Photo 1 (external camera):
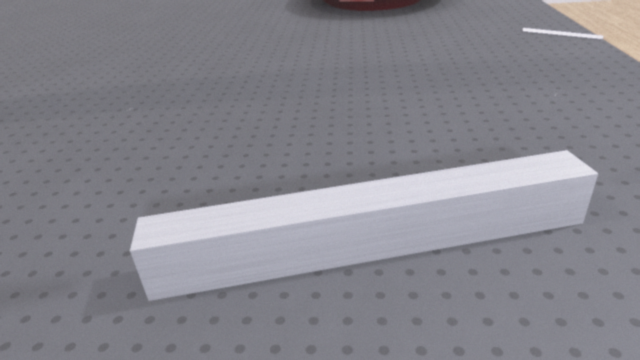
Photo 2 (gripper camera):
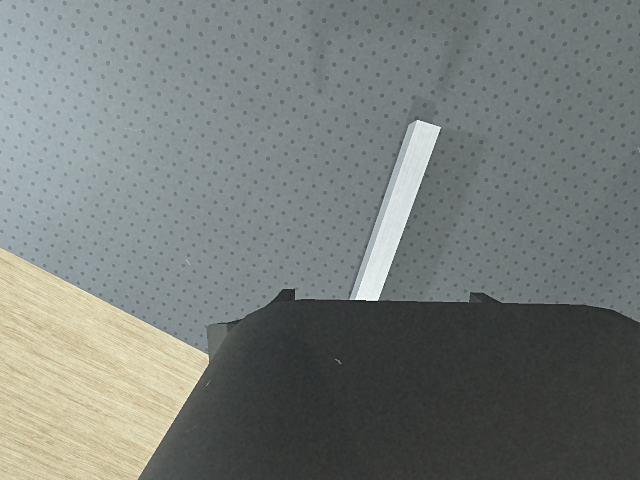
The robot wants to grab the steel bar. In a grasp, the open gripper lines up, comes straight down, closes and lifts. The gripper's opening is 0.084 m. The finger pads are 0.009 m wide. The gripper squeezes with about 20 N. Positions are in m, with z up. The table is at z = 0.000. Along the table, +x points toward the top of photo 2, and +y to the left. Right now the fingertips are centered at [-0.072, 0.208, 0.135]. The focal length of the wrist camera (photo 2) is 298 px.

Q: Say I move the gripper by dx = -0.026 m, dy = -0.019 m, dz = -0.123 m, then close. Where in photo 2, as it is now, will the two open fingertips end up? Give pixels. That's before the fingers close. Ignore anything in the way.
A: [329, 268] and [422, 270]

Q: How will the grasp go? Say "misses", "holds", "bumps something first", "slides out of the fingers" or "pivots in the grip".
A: pivots in the grip

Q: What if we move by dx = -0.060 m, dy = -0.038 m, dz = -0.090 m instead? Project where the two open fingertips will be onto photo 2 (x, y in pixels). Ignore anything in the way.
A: [354, 321] and [457, 323]

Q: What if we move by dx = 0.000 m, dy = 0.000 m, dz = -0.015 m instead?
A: [297, 286] and [456, 289]

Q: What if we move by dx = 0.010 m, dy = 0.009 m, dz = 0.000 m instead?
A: [276, 278] and [452, 281]

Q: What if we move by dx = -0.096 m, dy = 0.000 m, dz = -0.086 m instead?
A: [307, 362] and [408, 365]

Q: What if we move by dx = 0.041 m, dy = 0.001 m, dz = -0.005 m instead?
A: [291, 212] and [470, 215]

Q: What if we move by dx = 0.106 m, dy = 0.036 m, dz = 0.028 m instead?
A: [168, 24] and [431, 25]

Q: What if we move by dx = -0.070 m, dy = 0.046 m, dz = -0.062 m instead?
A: [243, 350] and [356, 353]
